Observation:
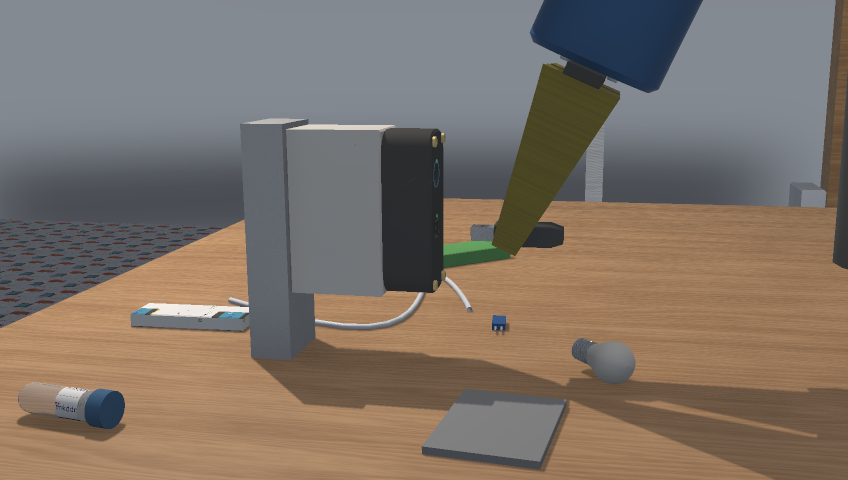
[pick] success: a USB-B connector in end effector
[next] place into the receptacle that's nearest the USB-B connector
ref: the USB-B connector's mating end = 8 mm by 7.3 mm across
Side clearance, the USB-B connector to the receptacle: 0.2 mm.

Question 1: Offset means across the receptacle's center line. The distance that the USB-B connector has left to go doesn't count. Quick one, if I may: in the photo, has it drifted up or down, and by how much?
Down, 1.4 mm
